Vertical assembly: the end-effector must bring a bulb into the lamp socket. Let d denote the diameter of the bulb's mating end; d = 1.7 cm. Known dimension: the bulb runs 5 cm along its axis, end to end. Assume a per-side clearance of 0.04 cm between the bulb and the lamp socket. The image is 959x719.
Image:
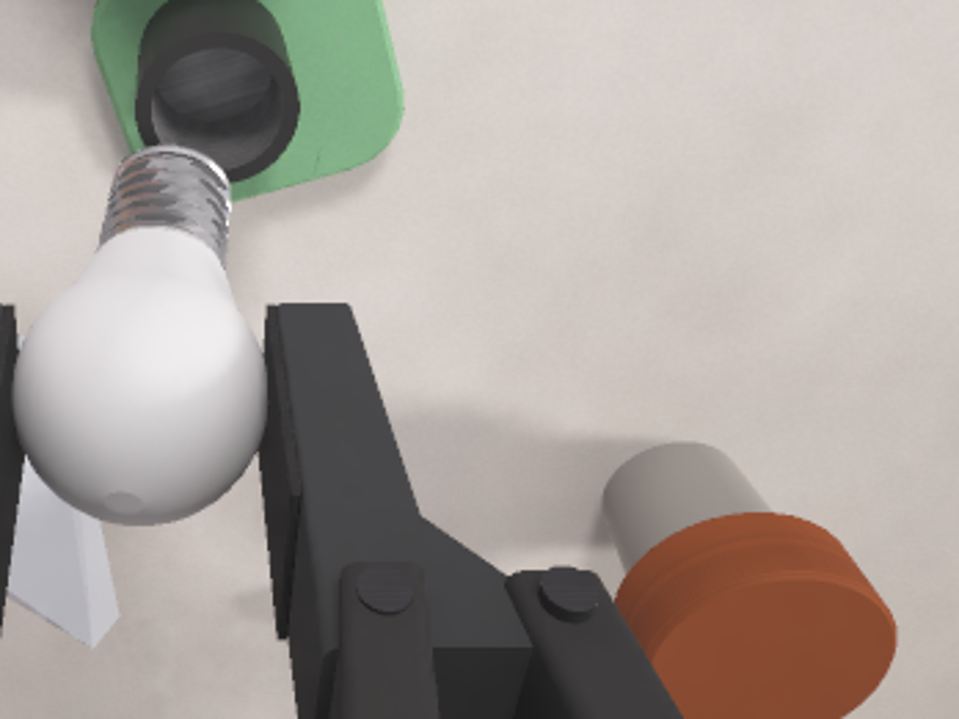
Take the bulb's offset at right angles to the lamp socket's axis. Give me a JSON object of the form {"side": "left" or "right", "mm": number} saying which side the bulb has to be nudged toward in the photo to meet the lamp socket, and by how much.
{"side": "right", "mm": 6.7}

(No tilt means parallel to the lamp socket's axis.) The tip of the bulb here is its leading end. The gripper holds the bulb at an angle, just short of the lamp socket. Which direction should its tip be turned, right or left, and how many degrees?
Left, 7 degrees

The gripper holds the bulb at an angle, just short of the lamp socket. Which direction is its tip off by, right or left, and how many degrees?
Right, 7 degrees

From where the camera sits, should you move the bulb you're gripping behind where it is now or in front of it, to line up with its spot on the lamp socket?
In front

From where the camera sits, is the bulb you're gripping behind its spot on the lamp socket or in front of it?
Behind

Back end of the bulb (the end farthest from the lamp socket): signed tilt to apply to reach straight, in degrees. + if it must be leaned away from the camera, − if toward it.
-15°

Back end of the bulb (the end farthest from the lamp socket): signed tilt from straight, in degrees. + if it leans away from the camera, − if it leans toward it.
15°

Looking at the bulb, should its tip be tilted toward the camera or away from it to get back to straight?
away
